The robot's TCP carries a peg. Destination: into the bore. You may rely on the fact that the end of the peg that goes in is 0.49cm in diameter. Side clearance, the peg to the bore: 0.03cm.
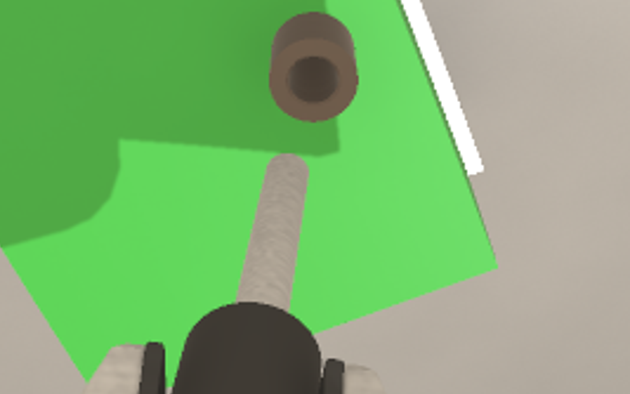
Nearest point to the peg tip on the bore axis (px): (313, 86)
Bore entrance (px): (313, 80)
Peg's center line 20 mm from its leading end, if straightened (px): (284, 257)
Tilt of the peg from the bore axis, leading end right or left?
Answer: Right
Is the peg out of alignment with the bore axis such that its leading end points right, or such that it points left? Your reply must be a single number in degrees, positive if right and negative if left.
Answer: +4
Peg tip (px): (287, 172)
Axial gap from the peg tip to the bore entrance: 1.8 mm
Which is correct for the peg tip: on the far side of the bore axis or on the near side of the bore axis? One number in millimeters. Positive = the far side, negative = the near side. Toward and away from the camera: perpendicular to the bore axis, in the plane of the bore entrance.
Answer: +10.4
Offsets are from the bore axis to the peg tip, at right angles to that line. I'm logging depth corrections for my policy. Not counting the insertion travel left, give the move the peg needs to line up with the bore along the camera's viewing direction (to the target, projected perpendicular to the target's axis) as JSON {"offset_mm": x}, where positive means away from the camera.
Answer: {"offset_mm": -10.4}
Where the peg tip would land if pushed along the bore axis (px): (287, 166)
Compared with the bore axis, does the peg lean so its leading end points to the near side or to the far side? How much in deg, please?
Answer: 0°
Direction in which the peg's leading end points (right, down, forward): [0.00, -0.57, 0.82]
